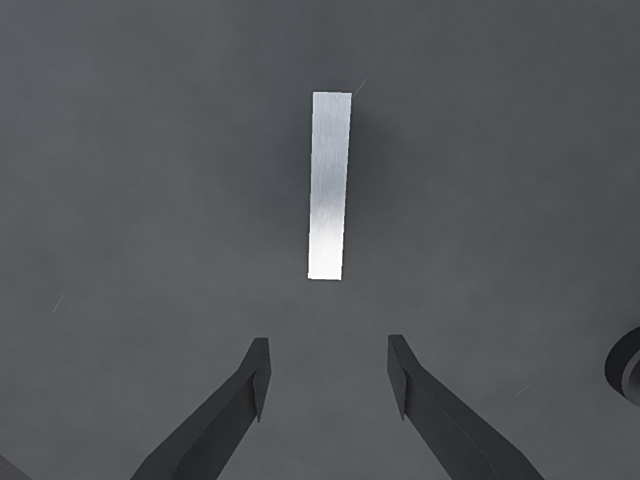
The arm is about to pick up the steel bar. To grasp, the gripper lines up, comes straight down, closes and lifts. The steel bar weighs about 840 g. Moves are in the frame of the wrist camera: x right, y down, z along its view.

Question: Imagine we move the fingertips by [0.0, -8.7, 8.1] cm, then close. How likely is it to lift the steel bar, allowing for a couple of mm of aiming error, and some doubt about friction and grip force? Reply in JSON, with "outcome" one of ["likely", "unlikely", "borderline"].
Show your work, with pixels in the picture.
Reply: Open fingertips: [288, 205] and [363, 202]
Their height above the table: 1.6 cm
Way in: clear.
The fingers overlap it by 1.5 cm from their tips.
Width at the pads: 2.6 cm
Once gripped, the pads press on it head-on.
Weight: about 840 g
Center of mass: [327, 191], 1.0 cm horizontally from the middle of where it's gripped
The pads can hold that.
Answer: {"outcome": "likely"}
